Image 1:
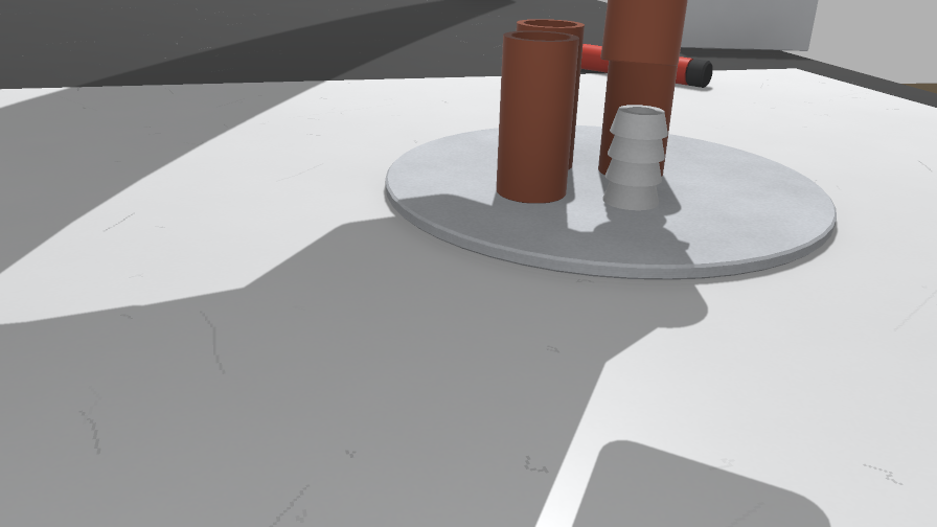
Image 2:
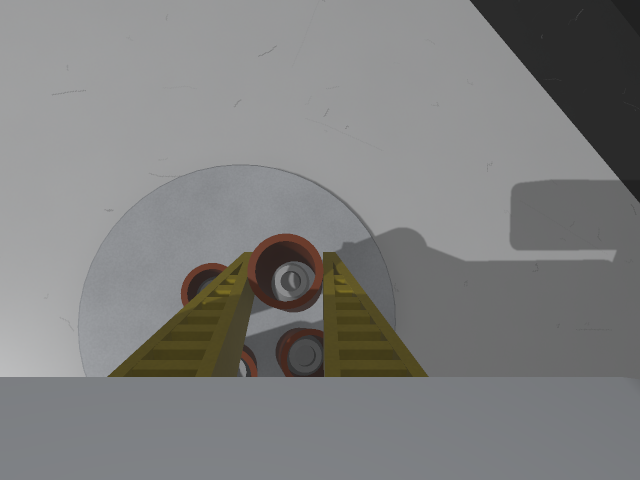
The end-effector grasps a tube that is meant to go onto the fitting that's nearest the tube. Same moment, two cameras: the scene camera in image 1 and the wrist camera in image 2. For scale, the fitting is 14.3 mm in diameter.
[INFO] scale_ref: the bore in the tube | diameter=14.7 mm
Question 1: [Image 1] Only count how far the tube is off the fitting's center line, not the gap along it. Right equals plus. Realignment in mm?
2 mm
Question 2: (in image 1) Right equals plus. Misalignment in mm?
-2 mm
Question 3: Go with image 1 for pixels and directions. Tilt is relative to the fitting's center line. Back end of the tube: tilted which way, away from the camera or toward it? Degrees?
Away from the camera, 7°
